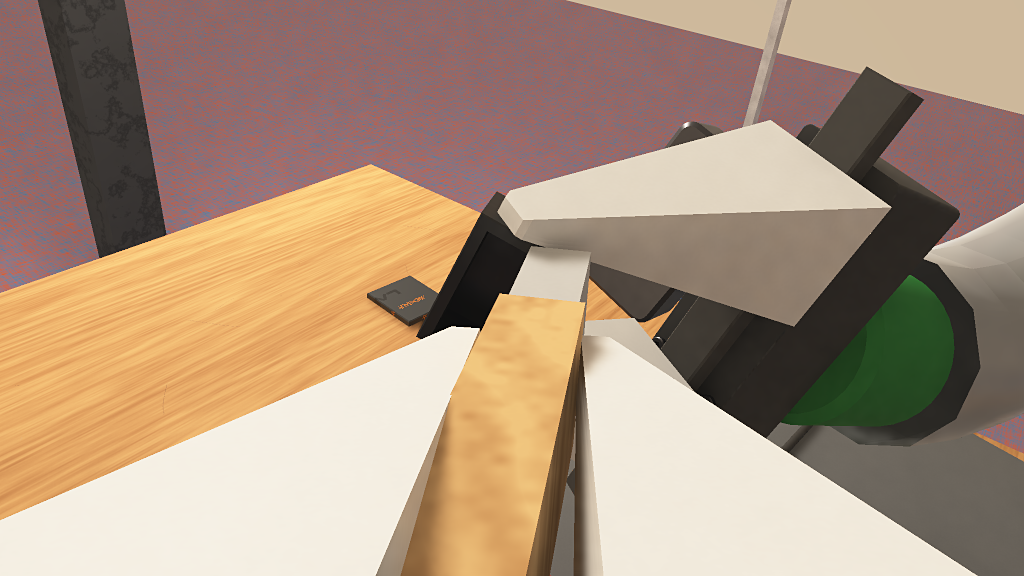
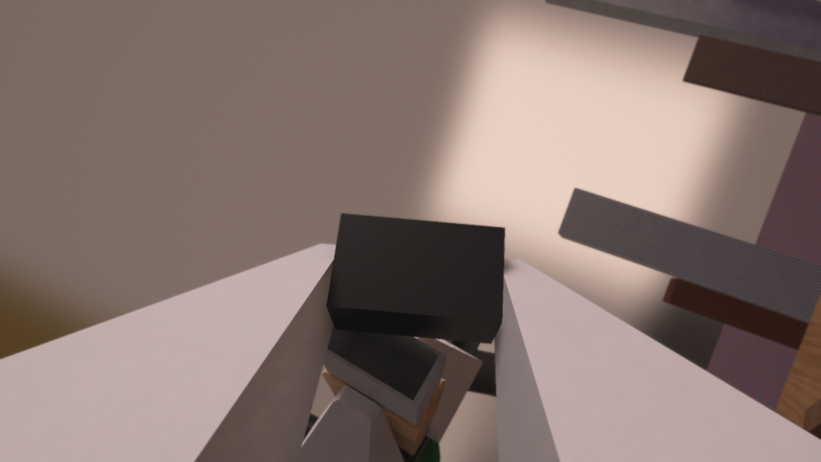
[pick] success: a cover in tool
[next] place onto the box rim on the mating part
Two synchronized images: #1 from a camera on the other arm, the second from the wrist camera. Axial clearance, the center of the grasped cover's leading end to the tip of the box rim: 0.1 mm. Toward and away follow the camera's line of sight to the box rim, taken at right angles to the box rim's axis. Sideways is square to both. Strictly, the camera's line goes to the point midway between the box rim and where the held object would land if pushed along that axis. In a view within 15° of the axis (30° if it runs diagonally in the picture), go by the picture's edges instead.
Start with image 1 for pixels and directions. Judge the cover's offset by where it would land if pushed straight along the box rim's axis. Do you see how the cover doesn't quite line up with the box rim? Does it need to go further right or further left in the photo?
It needs to go further right.
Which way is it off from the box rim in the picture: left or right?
Left
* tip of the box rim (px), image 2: [379, 350]
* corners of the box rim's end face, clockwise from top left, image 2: [344, 296], [447, 356], [417, 407], [312, 344]
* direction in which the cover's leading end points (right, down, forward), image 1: [-0.17, 0.39, -0.90]
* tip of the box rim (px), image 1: [557, 306]
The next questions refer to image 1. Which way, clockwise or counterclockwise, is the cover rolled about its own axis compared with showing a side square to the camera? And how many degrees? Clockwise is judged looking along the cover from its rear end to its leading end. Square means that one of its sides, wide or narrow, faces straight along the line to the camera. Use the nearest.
counterclockwise, 2 degrees
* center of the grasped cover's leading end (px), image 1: [487, 300]
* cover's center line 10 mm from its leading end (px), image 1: [498, 279]
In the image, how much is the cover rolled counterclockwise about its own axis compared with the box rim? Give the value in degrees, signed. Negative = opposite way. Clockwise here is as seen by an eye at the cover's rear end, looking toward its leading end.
+25
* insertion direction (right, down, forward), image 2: [-0.01, 0.42, 0.91]
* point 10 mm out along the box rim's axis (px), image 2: [377, 335]
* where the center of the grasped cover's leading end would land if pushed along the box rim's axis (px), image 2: [417, 293]
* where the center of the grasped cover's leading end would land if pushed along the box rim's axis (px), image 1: [487, 300]
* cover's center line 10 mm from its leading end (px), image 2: [418, 274]
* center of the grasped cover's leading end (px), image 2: [417, 293]
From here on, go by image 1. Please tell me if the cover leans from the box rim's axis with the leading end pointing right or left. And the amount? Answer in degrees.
0 degrees
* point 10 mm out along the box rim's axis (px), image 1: [563, 285]
